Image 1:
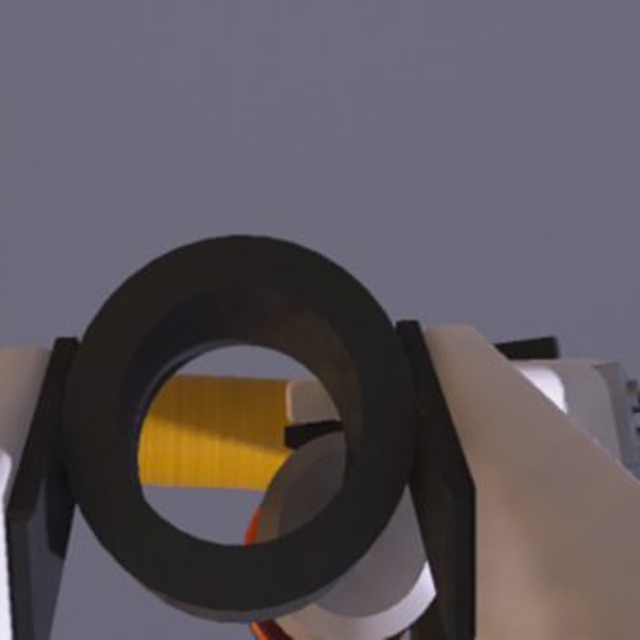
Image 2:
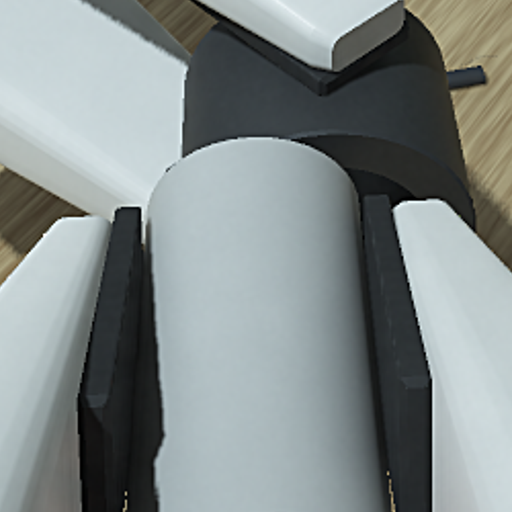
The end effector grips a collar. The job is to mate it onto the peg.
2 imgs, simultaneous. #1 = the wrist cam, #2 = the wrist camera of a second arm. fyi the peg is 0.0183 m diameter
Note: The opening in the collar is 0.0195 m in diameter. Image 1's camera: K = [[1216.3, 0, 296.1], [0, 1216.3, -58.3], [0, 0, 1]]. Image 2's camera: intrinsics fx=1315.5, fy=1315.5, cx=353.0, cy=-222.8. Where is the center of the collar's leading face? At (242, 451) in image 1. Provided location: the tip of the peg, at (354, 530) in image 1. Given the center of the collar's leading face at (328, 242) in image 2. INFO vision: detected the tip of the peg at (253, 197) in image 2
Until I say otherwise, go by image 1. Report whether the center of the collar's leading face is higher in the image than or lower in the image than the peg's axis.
higher
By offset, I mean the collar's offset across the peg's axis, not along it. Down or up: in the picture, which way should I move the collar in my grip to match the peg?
down
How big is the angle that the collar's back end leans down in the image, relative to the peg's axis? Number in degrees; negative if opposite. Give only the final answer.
0
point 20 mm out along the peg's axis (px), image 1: (372, 503)
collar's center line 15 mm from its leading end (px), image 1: (241, 422)
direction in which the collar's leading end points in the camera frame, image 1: [-0.03, 0.52, 0.85]
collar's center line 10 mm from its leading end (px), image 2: (321, 163)
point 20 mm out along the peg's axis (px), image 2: (250, 44)
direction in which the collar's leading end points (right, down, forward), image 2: [0.08, 0.49, -0.87]
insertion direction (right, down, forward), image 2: [0.08, 0.49, -0.87]
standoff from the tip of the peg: 3.6 mm
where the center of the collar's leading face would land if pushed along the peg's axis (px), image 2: (330, 273)
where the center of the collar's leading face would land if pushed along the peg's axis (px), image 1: (242, 457)
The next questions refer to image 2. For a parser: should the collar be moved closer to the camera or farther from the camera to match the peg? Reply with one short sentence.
It should be moved closer to the camera.
